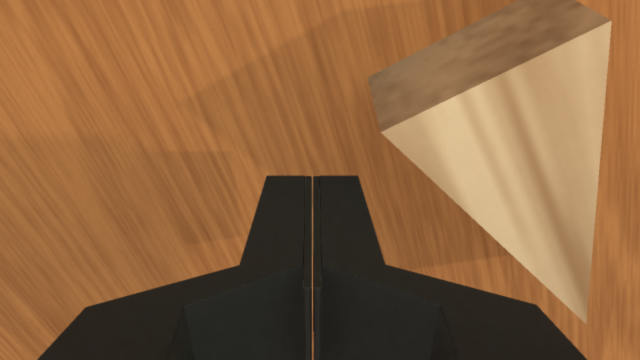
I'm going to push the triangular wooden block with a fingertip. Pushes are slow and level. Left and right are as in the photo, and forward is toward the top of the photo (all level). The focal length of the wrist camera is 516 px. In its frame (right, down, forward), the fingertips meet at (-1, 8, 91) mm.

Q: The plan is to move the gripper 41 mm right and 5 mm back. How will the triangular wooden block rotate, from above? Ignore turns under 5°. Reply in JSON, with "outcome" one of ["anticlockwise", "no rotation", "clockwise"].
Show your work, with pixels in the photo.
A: The push goes from (312, 224) to (537, 243).
In the photo, it goes mostly right.
The center of mass is at (506, 145). Projected to the push's height, it's at (514, 157).
The push's line passes below the center of mass.
Pushing right, below the center of mass, turns it counterclockwise.
Answer: {"outcome": "anticlockwise"}
